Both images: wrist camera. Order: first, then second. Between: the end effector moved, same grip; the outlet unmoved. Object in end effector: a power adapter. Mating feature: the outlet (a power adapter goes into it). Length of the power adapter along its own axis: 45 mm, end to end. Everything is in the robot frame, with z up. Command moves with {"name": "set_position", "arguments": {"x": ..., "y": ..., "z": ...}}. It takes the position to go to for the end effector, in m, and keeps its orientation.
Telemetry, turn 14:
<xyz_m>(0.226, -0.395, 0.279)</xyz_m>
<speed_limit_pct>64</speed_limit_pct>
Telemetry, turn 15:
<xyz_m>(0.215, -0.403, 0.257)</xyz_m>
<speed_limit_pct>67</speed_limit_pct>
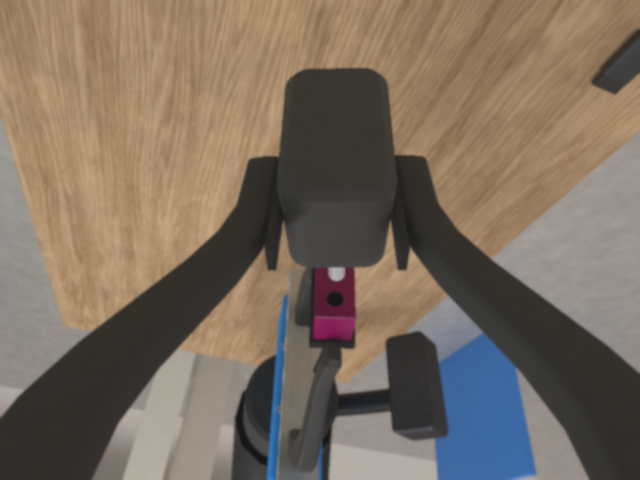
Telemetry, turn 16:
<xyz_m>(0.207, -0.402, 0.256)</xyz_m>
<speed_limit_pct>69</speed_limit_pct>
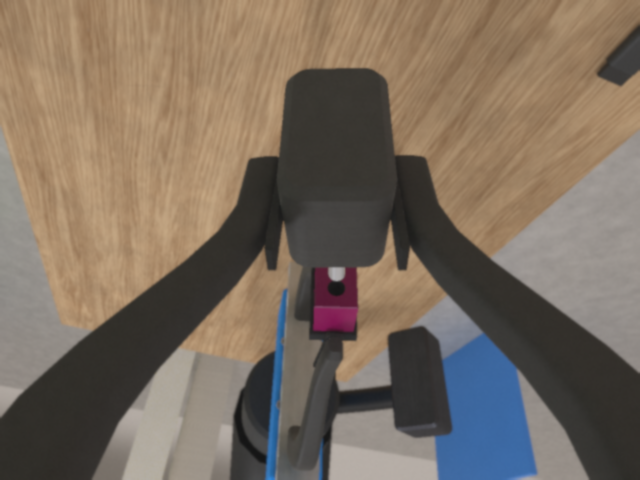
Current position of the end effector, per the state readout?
(0.207, -0.402, 0.256)

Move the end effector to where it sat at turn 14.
{"name": "set_position", "arguments": {"x": 0.226, "y": -0.395, "z": 0.279}}

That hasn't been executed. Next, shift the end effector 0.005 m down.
{"name": "set_position", "arguments": {"x": 0.207, "y": -0.402, "z": 0.251}}
